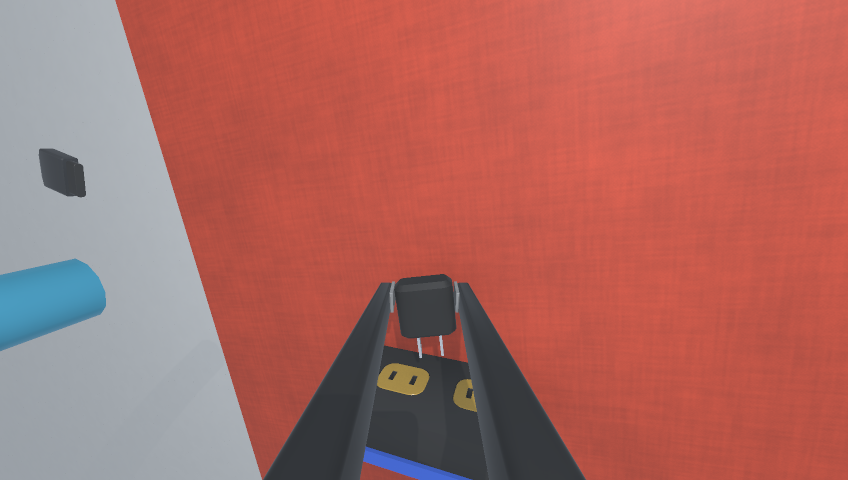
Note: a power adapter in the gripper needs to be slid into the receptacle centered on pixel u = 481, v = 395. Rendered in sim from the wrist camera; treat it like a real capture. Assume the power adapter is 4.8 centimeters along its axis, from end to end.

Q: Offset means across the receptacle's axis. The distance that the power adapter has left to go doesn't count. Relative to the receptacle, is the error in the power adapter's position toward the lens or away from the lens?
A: Away from the lens
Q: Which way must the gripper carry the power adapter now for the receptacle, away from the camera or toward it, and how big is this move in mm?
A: Toward the camera, 16.1 mm.
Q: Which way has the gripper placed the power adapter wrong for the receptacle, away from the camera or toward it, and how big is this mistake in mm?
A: Away from the camera, 16.1 mm.
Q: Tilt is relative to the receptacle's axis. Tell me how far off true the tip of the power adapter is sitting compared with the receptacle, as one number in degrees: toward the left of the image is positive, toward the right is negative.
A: -7°
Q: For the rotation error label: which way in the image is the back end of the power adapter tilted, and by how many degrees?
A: Left, 7°
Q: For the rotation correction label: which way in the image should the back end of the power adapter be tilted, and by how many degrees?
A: Right, 7°
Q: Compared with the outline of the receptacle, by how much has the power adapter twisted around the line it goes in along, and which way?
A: Anticlockwise, 17°.
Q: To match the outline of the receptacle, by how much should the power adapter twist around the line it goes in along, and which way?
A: Clockwise, 17°.
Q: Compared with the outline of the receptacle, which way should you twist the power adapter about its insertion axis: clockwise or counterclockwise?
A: Twist it clockwise.
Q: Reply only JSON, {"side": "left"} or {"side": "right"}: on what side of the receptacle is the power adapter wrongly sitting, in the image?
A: {"side": "left"}
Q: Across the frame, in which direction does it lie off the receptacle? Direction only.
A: left
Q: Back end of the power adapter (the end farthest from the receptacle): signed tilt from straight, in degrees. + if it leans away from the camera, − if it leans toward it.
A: -3°
